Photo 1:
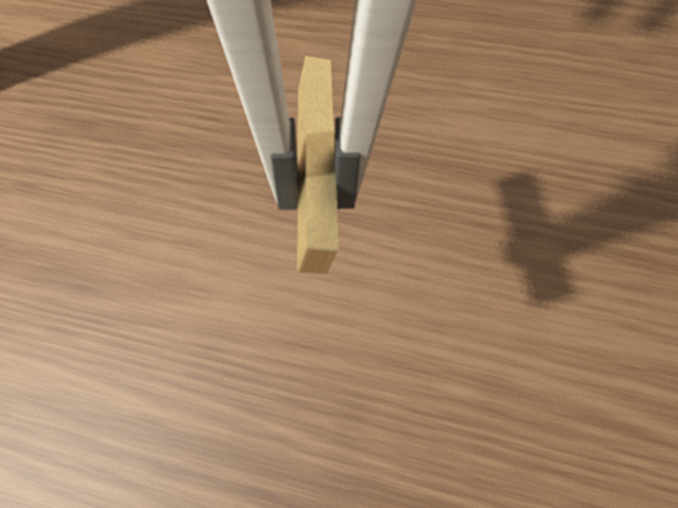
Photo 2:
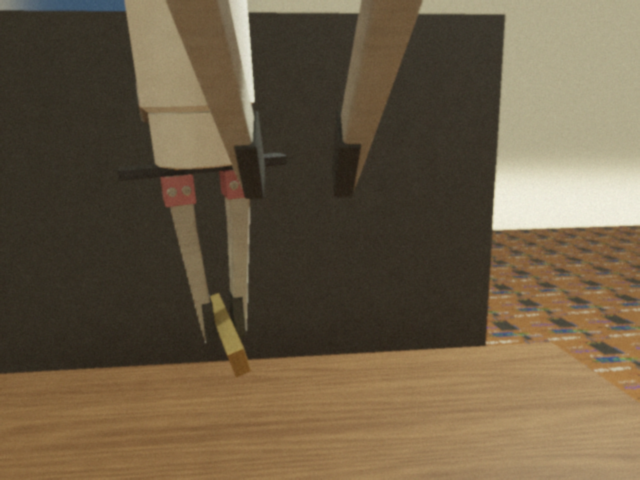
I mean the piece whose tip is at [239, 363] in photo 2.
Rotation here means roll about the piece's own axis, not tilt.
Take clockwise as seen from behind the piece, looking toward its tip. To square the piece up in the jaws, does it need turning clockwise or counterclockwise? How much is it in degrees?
Counterclockwise, 12 degrees
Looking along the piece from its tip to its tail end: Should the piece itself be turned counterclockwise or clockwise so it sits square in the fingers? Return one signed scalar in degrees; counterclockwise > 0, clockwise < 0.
-12
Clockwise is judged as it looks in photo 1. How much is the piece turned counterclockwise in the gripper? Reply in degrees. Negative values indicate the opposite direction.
-12
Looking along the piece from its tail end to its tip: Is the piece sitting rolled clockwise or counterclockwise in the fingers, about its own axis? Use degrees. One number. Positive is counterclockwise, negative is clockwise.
-12
